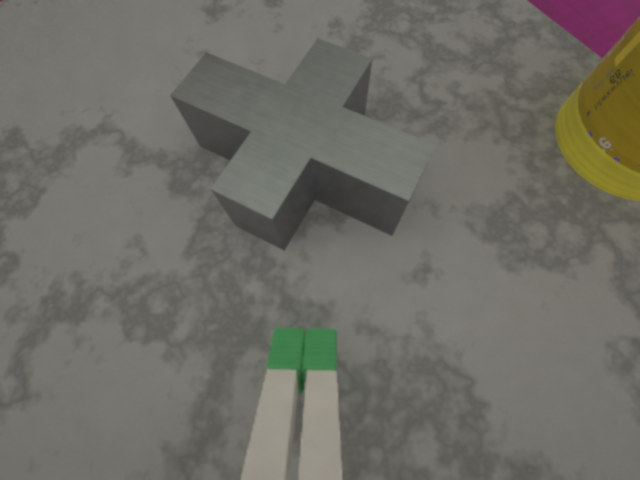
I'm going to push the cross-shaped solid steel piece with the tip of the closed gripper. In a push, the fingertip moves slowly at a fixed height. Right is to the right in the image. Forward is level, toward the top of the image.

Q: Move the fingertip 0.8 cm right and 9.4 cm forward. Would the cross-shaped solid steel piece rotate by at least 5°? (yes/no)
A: yes

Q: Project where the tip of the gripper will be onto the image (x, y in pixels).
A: [328, 106]

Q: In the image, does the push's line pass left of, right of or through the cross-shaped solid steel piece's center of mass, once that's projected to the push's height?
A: Right of it
